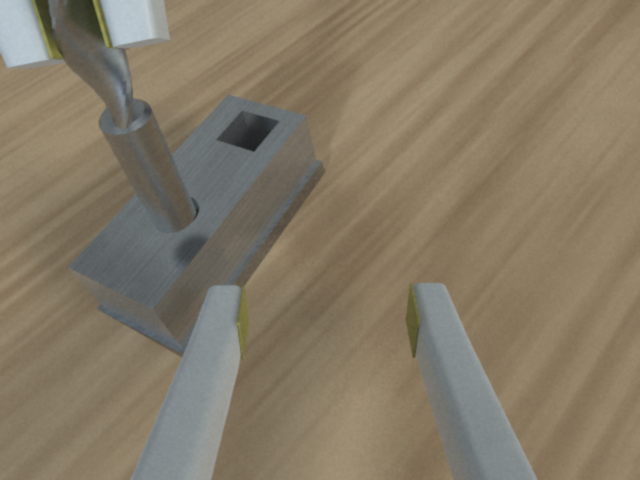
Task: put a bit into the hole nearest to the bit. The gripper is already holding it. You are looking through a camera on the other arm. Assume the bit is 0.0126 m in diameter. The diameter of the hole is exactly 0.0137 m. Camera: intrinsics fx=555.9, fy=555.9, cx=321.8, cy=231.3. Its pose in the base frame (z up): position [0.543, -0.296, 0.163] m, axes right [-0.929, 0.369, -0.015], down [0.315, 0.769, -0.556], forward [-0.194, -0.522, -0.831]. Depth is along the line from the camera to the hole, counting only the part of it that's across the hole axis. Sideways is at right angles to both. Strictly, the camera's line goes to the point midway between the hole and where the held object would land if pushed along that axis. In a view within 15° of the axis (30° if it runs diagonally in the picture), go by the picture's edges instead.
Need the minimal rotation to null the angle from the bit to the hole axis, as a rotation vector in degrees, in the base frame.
[1, 2, 0]
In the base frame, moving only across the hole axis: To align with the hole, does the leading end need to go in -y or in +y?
-y
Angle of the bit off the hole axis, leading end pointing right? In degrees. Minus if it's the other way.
-2
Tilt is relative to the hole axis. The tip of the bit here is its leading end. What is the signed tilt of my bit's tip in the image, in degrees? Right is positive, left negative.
-2°
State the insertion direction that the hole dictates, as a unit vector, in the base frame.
[-0.09, 0.11, -0.99]
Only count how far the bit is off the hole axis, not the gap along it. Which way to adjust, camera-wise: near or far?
Far.
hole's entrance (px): [177, 212]
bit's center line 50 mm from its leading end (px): [103, 72]
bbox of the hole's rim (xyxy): [156, 195, 199, 230]
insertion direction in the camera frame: [0.14, 0.61, 0.78]
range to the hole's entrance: 17.6 cm
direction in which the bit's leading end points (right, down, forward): [0.10, 0.61, 0.79]
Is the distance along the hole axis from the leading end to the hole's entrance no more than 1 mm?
no
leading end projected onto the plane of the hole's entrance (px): [184, 234]
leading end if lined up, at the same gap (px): [169, 196]
